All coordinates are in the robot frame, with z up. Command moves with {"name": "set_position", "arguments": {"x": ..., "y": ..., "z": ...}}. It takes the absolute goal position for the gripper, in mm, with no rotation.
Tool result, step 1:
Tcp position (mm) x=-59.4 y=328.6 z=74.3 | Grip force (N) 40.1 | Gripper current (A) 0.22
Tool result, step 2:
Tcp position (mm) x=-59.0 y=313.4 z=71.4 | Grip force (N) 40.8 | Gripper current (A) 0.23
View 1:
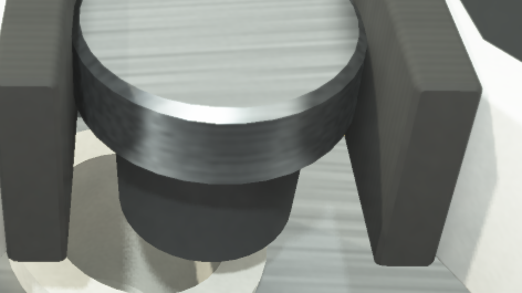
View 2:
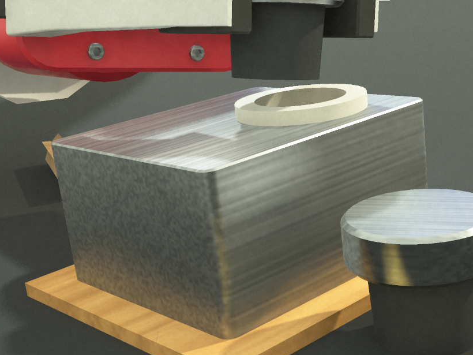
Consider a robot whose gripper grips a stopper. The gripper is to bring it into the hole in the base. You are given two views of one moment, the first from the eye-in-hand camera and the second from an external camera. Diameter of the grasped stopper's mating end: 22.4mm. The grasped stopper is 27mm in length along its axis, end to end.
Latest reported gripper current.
0.23 A

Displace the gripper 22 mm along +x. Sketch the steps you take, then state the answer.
Now at x=-59.0 y=313.4 z=71.4
Move by x=22.0 y=0.0 z=0.0
x: -59.0 + 22.0 = -37.0
y: 313.4 + 0.0 = 313.4
z: 71.4 + 0.0 = 71.4
Answer: {"name": "set_position", "arguments": {"x": -37.0, "y": 313.4, "z": 71.4}}
